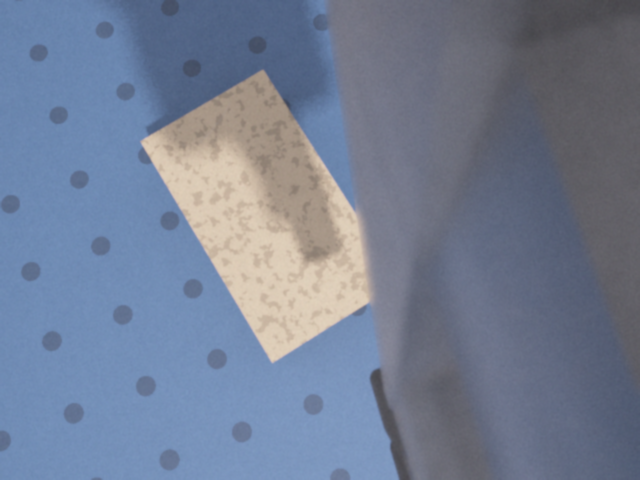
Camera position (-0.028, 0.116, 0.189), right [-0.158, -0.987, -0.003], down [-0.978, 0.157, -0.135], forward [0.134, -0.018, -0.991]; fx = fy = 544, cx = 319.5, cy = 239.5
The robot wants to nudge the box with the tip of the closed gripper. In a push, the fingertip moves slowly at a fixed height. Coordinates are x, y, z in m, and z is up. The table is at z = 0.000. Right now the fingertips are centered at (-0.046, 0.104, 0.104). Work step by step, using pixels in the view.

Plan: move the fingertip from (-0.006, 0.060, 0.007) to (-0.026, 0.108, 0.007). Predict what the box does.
Center of mass: (270, 216)
Path: (473, 225) to (346, 305)
Looking along the push, its line passes 0.038 m left of the center of mass.
Pushing on the left turns it clockwise.
Answer: It slides, and turns clockwise by about 20° (seen from above).
